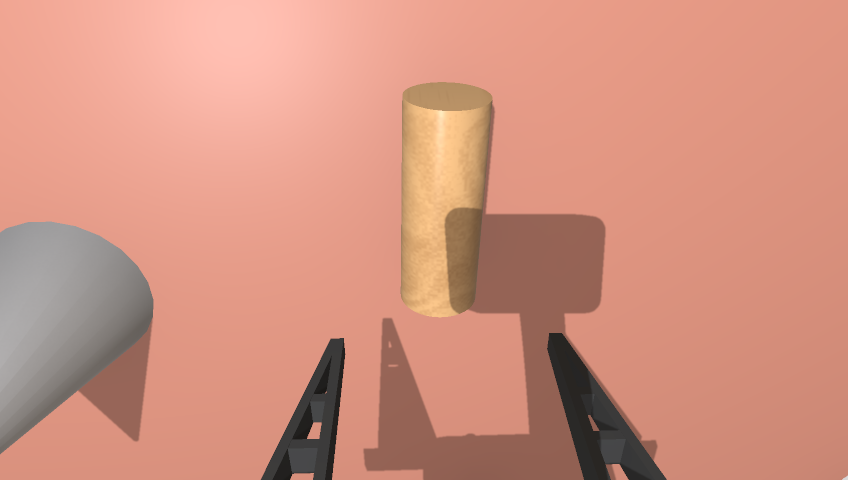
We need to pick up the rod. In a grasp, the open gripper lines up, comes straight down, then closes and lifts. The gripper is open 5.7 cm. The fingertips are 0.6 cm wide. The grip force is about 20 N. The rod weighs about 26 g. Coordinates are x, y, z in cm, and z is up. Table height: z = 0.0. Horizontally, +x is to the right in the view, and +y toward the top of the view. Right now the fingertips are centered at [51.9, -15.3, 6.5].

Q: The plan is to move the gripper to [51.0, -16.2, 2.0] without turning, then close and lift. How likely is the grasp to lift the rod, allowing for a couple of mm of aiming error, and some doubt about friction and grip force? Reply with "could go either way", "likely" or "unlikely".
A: could go either way

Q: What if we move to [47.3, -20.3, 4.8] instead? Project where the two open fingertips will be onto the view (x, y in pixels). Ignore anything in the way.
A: [224, 426] and [391, 421]

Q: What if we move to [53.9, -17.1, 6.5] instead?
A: [415, 390] and [607, 385]

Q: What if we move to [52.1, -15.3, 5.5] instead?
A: [352, 324] and [547, 320]

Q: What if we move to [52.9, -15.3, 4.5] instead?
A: [383, 302] and [568, 298]

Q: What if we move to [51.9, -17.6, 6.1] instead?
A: [350, 397] and [537, 392]

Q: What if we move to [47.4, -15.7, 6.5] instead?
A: [182, 359] and [386, 354]
